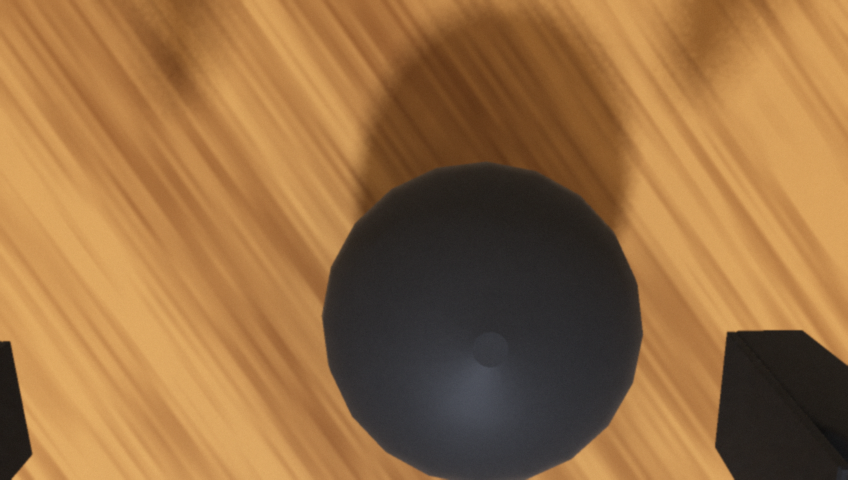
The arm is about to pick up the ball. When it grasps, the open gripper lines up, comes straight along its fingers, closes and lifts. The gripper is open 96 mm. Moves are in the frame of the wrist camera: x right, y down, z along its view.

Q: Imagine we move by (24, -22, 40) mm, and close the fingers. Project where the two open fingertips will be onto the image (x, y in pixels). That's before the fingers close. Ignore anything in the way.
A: (257, 239) and (769, 231)

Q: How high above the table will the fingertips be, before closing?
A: 25 mm

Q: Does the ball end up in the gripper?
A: Yes

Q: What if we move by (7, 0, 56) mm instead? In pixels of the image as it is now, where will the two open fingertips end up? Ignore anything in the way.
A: (190, 345) and (652, 339)

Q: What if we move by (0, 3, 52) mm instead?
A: (150, 364) and (624, 358)

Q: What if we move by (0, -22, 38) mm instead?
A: (124, 237) and (643, 229)
